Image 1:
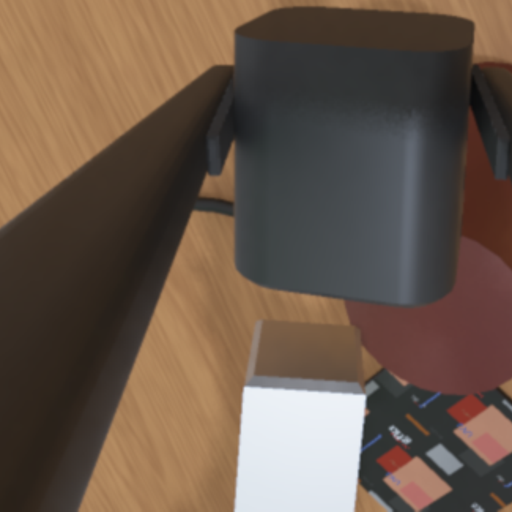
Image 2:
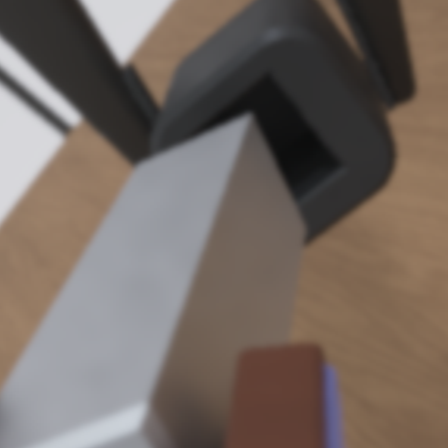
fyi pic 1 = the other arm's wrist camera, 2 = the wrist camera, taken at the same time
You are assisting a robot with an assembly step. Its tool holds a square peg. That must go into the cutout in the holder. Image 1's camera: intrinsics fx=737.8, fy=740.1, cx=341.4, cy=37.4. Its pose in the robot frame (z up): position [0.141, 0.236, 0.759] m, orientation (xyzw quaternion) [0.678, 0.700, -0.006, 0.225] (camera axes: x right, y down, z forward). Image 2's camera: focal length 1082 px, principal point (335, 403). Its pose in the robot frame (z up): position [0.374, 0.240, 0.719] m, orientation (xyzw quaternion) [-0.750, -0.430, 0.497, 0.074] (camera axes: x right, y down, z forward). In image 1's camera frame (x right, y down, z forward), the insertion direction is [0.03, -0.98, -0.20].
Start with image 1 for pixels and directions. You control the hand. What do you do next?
Tilt the square peg's rear end 3° right and 2° away from the camera, pivoting on its tip. Roll it 13° counterclockwise, as seen from its rear end. Shift the square peg 4.9 mm right and 2.0 mm away from the camera. Then guide it straight in.
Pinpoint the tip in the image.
(307, 349)
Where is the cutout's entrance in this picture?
(339, 253)
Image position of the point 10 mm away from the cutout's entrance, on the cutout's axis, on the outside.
(338, 309)
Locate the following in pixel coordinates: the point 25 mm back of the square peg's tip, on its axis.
(295, 486)
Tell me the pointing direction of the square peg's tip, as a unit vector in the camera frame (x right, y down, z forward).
[0.09, -0.98, -0.16]
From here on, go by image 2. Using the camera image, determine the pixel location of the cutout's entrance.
(261, 158)
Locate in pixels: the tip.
(223, 194)
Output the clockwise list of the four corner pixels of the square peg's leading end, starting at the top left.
(150, 166), (248, 122), (295, 220), (200, 260)
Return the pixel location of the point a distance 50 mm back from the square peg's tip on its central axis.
(168, 348)
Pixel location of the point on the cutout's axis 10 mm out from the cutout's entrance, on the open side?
(260, 179)
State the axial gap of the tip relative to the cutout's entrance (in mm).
15.8 mm
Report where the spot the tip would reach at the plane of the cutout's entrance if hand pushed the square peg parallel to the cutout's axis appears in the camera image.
(228, 160)
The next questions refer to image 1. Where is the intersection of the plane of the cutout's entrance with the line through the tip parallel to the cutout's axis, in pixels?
(309, 258)
